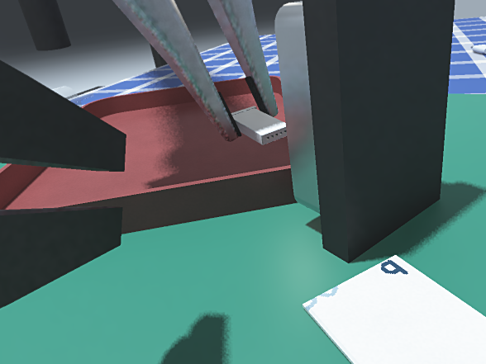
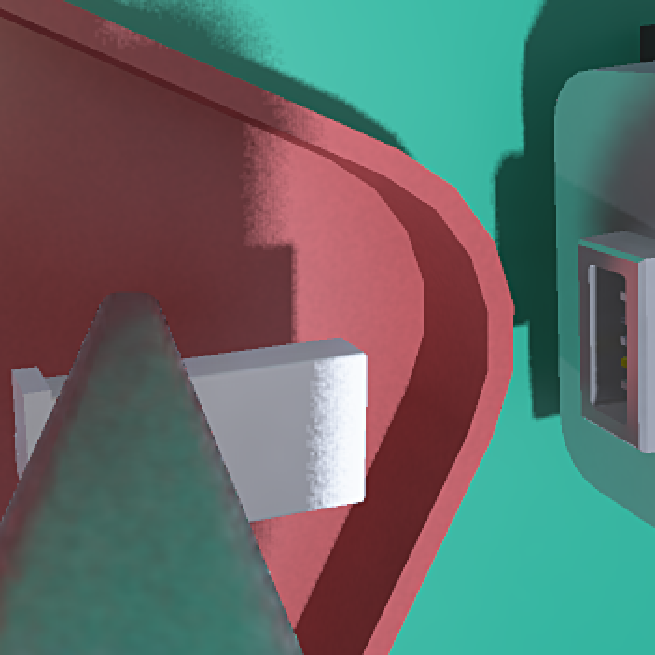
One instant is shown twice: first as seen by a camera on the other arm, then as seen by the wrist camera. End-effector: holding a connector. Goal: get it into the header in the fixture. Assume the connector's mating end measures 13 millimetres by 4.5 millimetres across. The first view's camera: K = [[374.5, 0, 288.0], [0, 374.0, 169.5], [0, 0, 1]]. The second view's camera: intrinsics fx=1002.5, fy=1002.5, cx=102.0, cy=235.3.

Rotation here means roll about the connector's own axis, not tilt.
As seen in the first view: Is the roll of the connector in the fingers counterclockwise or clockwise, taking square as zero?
clockwise

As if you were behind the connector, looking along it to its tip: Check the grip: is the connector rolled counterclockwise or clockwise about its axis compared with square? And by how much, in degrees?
11° counterclockwise
